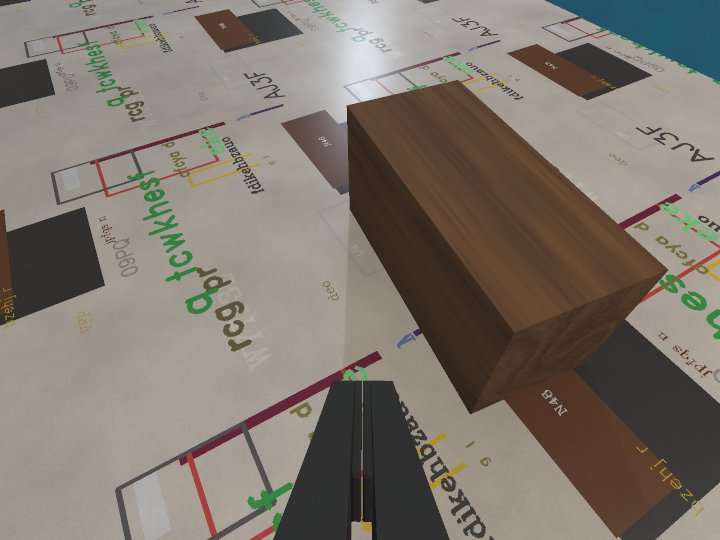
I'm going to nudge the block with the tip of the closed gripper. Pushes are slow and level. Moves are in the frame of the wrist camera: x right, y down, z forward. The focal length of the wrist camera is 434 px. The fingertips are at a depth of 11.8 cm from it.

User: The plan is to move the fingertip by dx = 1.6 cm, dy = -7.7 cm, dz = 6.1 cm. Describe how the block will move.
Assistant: It slides, and turns clockwise by about 15° (seen from above).

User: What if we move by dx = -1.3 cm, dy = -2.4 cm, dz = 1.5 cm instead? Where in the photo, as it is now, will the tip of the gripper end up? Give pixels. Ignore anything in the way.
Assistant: (318, 305)

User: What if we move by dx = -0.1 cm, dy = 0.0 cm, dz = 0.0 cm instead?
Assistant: (360, 398)

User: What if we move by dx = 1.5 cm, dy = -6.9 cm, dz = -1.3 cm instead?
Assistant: (423, 128)

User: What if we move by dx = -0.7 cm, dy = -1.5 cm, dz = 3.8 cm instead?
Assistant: (341, 326)
